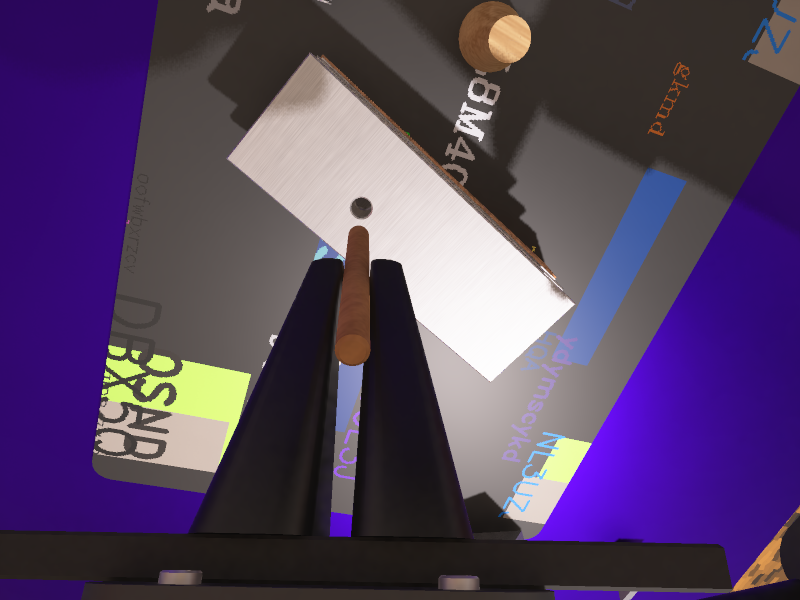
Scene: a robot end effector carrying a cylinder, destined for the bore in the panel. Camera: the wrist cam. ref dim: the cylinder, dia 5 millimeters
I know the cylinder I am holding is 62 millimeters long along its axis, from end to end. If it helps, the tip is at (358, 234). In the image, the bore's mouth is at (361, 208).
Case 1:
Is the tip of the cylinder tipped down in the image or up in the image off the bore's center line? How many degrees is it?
1° up
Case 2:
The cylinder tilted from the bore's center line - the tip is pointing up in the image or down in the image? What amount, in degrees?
1° up
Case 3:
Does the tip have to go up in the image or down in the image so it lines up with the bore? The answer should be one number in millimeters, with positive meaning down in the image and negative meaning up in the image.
+0.9
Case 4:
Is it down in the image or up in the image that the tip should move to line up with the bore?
down
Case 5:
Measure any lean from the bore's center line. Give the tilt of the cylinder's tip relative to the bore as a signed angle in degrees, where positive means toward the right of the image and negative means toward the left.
-3°
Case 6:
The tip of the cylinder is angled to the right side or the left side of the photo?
It is angled to the left side.
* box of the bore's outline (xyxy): [351, 197, 371, 218]
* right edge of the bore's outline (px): (371, 208)
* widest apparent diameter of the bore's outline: 21 px
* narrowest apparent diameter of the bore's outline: 20 px
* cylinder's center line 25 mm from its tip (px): (356, 267)
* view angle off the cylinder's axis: 15°
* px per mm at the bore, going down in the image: 3.3
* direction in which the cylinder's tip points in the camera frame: [-0.07, -0.37, 0.93]
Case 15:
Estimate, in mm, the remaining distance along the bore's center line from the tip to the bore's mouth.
Unclear when looking along the axis: about 32 to 51 mm. A look from the side would help.
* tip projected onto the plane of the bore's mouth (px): (367, 205)
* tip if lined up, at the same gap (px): (351, 238)
